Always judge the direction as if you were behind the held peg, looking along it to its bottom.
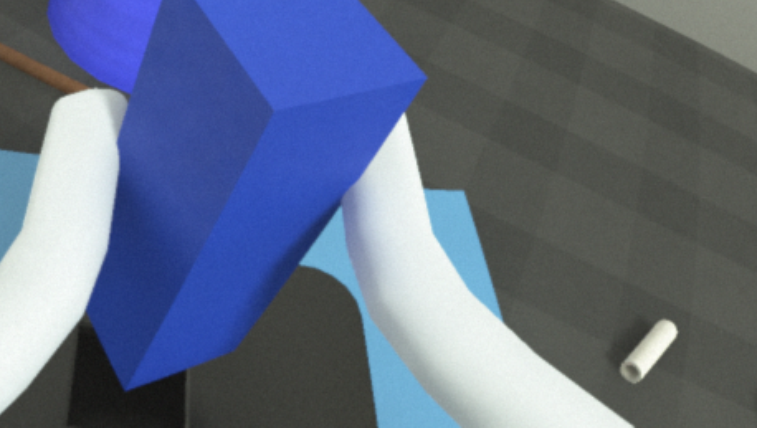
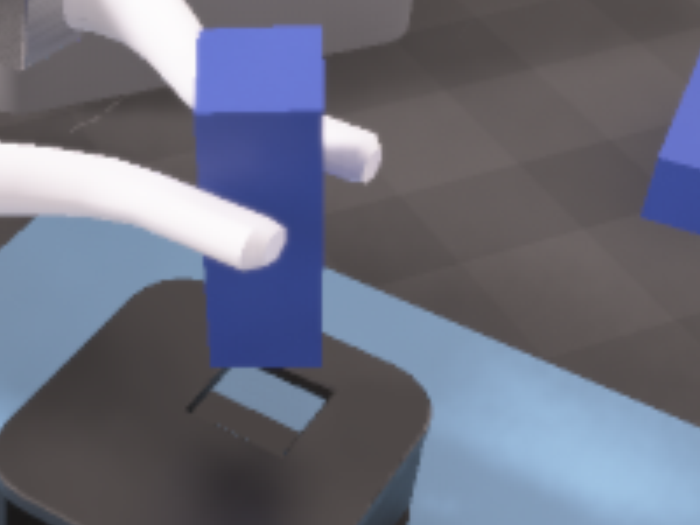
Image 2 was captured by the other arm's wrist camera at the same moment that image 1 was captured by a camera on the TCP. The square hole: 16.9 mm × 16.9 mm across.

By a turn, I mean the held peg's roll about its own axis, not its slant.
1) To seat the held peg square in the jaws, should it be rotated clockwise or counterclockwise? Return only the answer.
clockwise
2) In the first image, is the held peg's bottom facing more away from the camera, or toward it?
away
